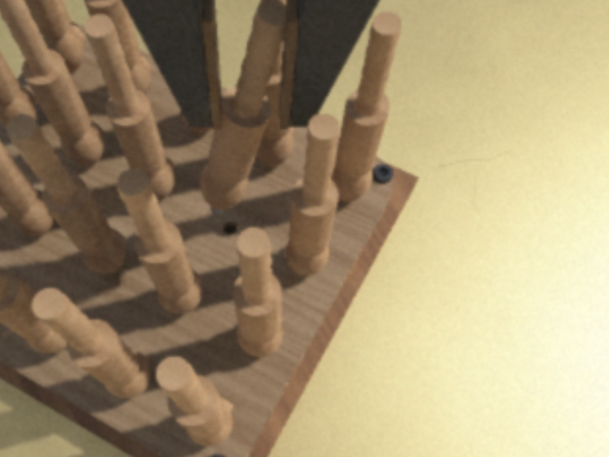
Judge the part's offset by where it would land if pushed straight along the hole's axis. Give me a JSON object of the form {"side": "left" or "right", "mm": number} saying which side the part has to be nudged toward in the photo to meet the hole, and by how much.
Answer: {"side": "right", "mm": 3.2}
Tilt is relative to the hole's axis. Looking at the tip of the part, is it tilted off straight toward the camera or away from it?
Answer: Away
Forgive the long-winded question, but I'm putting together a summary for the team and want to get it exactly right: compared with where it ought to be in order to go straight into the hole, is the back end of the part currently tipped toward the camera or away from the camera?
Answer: Toward
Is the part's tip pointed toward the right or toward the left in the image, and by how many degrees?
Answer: Toward the left, 13°
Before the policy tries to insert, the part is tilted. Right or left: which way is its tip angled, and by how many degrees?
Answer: Left, 13 degrees
